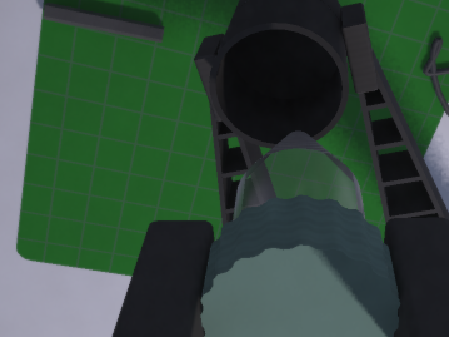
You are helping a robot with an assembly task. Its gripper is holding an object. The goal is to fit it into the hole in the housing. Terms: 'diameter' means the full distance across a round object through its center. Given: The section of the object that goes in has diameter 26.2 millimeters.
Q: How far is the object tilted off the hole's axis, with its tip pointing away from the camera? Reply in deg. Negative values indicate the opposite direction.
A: 0
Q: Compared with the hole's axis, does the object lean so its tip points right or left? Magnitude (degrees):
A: Left, 3°
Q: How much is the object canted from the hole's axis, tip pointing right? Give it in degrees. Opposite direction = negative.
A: -3
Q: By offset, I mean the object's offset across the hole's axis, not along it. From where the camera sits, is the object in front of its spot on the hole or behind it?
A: behind
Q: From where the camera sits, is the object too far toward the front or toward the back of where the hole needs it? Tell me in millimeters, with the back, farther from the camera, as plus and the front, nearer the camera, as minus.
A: +12.0 mm
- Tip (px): [298, 142]
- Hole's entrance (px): [278, 90]
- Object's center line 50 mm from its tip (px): [299, 297]
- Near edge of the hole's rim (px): [285, 29]
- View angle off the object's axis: 32°
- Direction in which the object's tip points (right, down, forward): [-0.01, -0.53, 0.85]
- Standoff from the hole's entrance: 2.8 mm
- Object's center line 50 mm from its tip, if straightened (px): [285, 296]
